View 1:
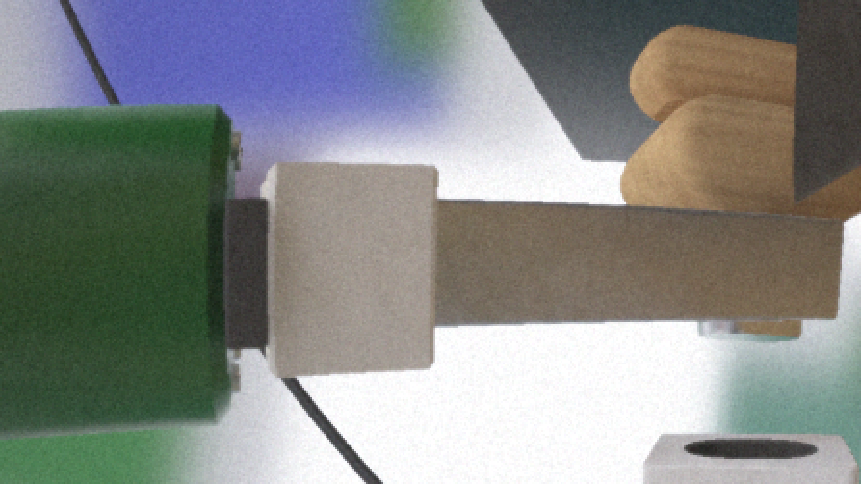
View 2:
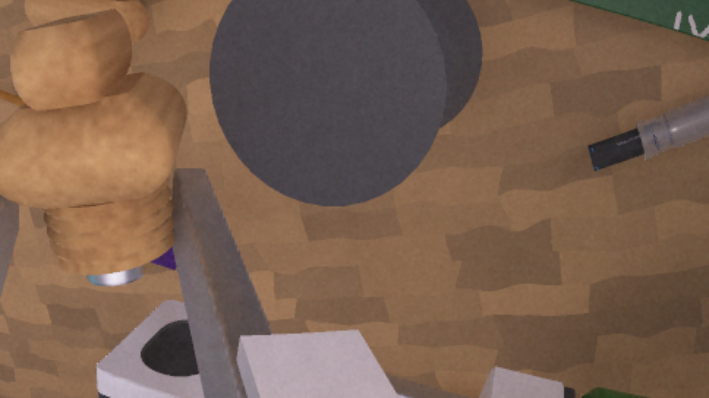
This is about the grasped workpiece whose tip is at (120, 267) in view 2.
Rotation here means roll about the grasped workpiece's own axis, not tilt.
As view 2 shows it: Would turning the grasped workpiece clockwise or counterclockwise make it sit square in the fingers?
Counterclockwise
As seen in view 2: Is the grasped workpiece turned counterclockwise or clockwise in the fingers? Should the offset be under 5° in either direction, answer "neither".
Clockwise
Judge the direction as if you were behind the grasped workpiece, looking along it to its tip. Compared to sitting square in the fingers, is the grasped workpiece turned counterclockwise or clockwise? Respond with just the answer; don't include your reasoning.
Clockwise
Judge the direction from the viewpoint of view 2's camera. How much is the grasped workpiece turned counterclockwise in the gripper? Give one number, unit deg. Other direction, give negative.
-11
